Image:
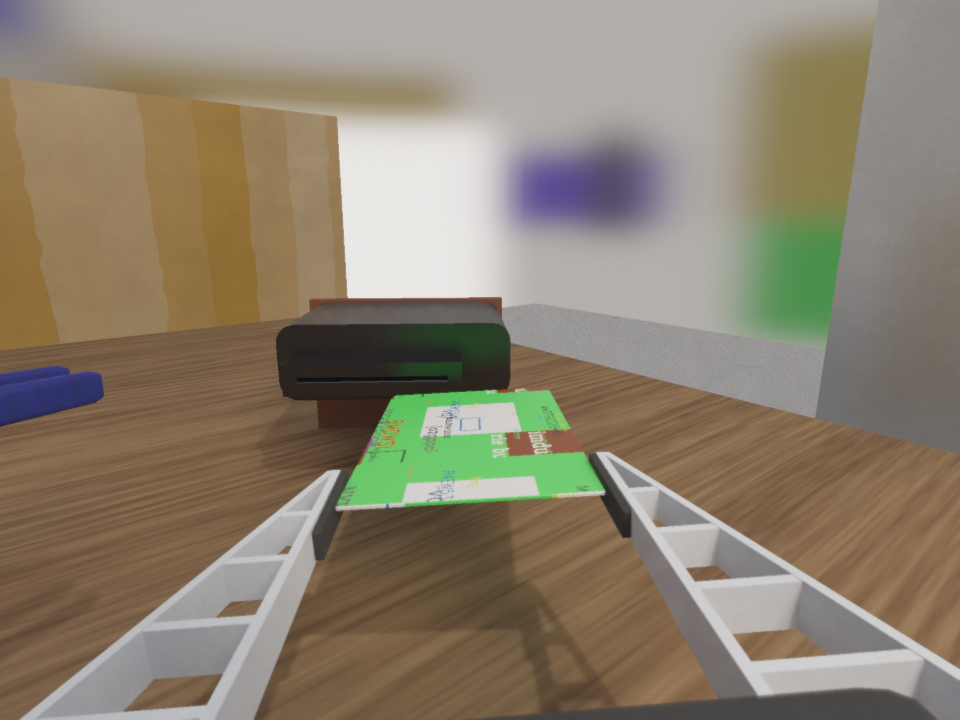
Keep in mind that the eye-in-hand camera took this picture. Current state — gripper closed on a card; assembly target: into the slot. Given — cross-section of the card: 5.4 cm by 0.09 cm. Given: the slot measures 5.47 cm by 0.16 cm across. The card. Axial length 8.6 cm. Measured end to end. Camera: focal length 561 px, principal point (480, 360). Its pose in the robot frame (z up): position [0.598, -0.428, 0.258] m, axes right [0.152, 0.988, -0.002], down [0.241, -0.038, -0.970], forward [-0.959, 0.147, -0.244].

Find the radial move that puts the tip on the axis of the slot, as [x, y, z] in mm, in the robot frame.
[-3.8, -35.4, 2.1]

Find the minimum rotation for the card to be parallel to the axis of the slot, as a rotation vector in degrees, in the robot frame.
[0, 3, 2]

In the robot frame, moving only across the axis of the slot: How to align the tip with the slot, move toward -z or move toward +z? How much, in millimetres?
+z, 2.1 mm

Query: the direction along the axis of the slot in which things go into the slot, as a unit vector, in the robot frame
[-0.99, 0.11, 0.00]

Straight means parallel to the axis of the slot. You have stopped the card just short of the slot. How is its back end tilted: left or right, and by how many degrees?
Left, 2°

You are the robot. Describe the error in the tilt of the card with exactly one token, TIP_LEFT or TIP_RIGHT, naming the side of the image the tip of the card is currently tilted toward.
TIP_RIGHT

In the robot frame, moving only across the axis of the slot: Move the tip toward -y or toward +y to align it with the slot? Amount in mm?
-y, 35.4 mm

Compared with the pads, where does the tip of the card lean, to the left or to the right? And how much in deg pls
right, 1 degree

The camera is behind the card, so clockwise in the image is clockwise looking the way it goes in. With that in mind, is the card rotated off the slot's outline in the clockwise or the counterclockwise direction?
It's rotated off in the counterclockwise direction.

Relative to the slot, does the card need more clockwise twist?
Yes.

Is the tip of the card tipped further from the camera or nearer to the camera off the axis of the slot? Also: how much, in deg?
further, 2 degrees

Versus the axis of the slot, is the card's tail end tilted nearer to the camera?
yes
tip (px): (470, 392)
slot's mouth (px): (372, 379)
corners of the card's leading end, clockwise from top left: (397, 395), (543, 387), (543, 389), (397, 398)
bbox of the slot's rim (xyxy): [298, 376, 445, 382]
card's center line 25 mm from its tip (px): (470, 413)
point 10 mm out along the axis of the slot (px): (368, 387)
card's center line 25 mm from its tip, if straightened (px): (472, 417)
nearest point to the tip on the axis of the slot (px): (367, 388)
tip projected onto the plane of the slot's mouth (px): (469, 383)
